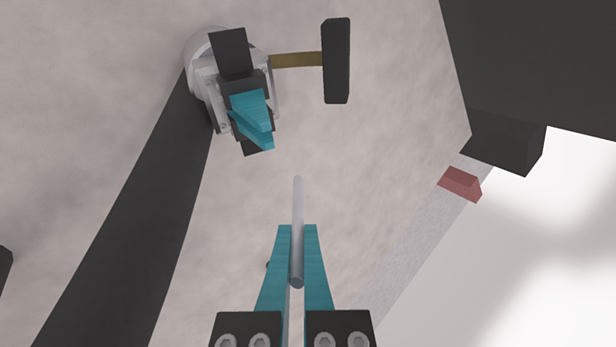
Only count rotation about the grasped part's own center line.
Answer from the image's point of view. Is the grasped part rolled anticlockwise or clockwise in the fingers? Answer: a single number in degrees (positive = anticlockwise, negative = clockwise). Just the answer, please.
10
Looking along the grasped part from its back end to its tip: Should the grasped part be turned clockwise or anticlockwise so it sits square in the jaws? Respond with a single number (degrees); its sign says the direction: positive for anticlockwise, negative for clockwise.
-10
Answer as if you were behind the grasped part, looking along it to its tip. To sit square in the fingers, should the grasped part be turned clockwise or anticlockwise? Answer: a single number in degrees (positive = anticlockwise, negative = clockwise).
-10
